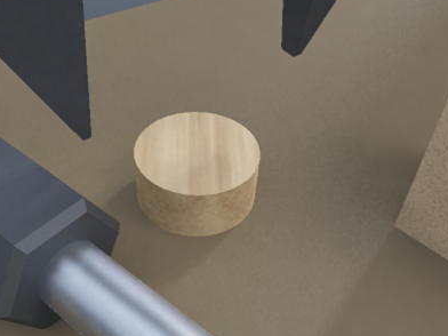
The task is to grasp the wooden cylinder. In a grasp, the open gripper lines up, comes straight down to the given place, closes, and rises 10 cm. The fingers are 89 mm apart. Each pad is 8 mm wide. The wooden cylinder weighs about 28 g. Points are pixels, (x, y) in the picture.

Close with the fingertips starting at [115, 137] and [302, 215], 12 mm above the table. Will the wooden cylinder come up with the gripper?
Yes
